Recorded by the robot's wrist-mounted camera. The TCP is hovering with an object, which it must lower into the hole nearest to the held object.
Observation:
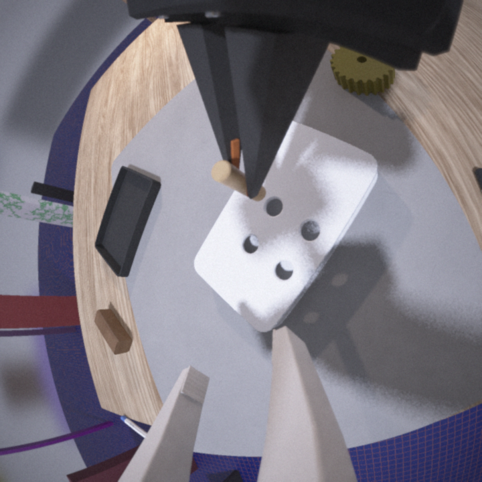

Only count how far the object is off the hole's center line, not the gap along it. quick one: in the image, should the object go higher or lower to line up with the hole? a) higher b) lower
b
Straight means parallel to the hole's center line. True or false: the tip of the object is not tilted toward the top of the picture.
False
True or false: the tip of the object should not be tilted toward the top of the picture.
True
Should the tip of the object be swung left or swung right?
It should be swung right.
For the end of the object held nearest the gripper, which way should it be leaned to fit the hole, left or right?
left
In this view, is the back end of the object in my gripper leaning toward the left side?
No
